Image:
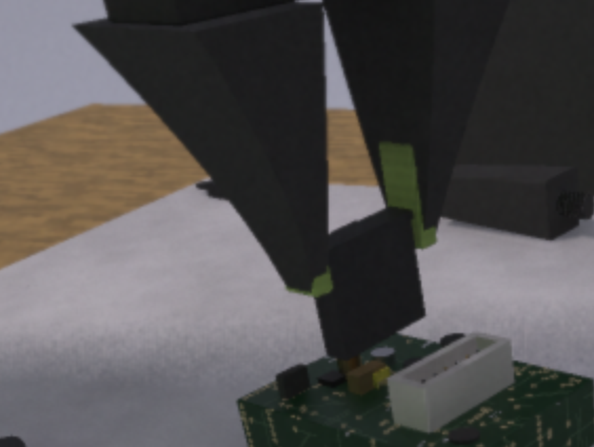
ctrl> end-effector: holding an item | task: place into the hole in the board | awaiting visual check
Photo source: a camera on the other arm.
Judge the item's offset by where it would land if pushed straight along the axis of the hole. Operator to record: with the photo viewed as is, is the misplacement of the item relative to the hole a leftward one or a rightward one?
Leftward

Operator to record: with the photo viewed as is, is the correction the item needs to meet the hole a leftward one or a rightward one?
Rightward

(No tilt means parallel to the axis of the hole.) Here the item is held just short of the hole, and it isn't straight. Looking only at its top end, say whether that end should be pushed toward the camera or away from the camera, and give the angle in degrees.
Away from the camera, 2°

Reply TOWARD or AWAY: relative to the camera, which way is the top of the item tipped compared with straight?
TOWARD
